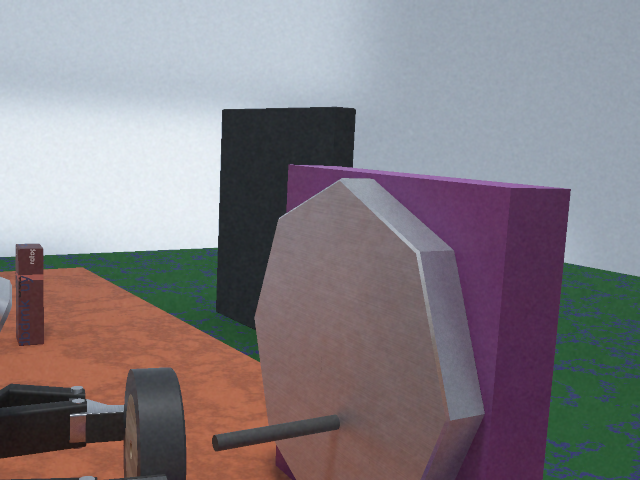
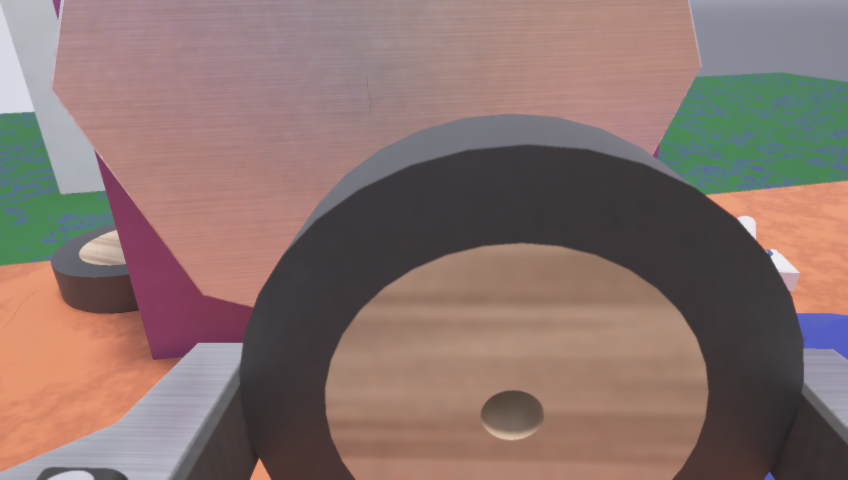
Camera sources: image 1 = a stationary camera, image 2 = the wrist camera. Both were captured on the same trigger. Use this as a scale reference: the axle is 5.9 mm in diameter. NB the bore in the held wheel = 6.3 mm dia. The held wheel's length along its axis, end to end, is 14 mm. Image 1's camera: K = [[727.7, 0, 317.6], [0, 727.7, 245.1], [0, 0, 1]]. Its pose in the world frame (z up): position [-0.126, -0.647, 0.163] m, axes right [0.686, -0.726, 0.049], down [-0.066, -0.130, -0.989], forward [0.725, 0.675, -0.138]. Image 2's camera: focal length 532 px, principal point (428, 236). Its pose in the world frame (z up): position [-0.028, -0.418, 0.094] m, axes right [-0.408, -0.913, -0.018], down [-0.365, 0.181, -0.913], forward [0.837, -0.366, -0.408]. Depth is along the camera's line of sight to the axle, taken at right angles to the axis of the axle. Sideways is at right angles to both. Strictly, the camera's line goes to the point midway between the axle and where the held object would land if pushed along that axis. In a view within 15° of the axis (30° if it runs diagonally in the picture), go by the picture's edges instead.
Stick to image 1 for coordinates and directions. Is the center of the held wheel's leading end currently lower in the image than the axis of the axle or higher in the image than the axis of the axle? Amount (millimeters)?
1.5 mm higher

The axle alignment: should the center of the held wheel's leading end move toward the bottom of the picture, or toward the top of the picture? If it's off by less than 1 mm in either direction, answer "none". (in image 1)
down

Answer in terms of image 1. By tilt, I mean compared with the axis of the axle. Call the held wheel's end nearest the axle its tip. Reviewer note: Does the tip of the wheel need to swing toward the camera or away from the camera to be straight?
The tip needs to swing 9° away from the camera.

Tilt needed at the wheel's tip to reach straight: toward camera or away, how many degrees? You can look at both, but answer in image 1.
Away, 9°

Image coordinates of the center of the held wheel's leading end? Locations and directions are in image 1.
(172, 446)

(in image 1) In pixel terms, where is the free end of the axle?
(215, 443)

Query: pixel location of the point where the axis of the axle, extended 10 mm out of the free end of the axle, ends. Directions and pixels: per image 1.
(188, 447)

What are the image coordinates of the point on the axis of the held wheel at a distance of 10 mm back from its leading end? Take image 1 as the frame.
(143, 448)

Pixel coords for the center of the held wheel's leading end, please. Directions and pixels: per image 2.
(500, 334)

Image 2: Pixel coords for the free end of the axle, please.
(477, 283)

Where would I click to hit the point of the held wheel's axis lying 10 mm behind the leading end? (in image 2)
(508, 387)

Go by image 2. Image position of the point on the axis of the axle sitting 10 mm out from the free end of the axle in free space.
(493, 319)

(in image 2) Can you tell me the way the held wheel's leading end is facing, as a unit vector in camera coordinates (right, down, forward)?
[0.04, -0.39, 0.92]

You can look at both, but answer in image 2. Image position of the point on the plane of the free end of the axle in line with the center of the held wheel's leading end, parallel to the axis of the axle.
(474, 275)

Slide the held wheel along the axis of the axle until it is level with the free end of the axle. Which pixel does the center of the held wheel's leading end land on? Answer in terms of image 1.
(214, 438)
